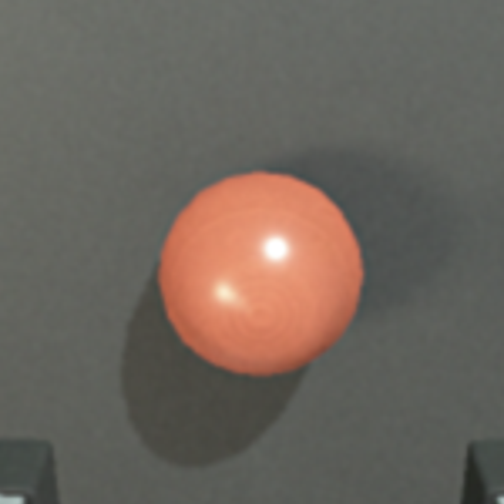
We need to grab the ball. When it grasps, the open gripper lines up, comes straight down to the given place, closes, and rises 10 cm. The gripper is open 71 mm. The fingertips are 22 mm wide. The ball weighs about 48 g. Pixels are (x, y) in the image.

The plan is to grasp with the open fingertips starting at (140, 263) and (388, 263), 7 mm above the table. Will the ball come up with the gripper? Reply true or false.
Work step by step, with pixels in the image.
Way in: clear.
The fingers overlap it by 46 mm from their tips.
Width at the pads: 52 mm
Once gripped, the pads press on it about 5° from head-on.
Weight: about 48 g
Center of mass: (260, 274), 5 mm horizontally from the middle of where it's gripped
The pads can hold that.
Answer: true
